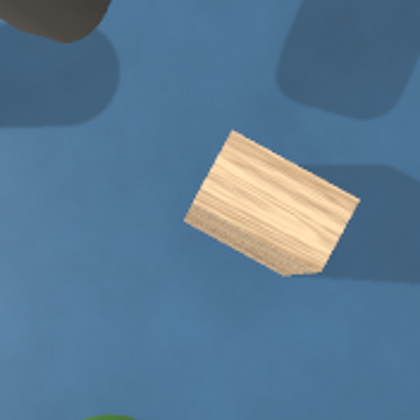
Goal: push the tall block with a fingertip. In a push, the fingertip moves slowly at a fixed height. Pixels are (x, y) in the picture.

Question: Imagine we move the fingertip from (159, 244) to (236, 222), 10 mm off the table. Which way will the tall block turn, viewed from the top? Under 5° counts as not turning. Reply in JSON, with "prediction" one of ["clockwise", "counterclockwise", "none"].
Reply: {"prediction": "clockwise"}
